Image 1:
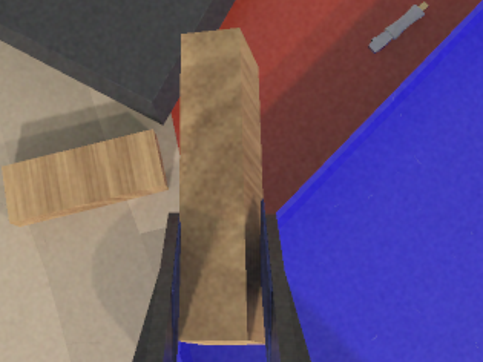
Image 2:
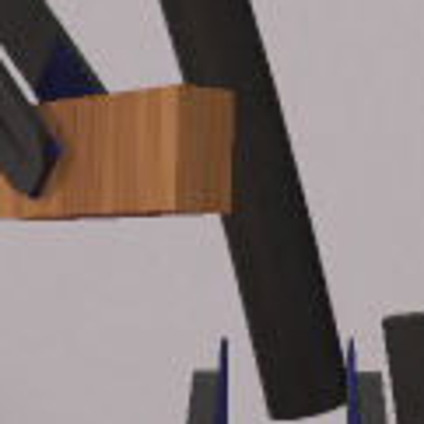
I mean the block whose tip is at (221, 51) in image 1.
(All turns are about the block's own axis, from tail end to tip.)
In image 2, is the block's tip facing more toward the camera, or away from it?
Toward

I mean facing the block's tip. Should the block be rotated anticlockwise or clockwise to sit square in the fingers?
Anticlockwise

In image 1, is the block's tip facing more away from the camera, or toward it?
Away
